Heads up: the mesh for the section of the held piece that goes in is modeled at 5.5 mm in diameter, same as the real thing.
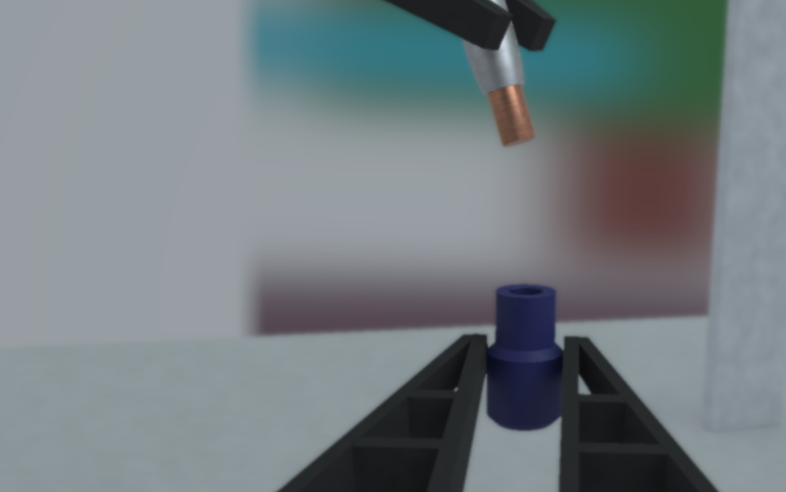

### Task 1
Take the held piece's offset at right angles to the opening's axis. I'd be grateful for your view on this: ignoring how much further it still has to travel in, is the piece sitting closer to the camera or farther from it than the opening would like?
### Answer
closer
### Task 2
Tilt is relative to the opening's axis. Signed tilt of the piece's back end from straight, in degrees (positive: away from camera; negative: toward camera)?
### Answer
+12°
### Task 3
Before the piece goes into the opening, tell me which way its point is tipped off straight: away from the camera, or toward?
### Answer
Toward
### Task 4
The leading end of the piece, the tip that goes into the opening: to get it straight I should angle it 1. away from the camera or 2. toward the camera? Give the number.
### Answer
1
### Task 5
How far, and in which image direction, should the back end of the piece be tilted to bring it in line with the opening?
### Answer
17° to the right
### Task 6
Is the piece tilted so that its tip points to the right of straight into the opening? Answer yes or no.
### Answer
yes
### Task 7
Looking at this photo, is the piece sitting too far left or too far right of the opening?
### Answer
It's sitting too far left.
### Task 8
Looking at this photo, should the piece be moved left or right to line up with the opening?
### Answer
It should be moved right.
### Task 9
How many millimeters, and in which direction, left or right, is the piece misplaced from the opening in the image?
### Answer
1.4 mm, left
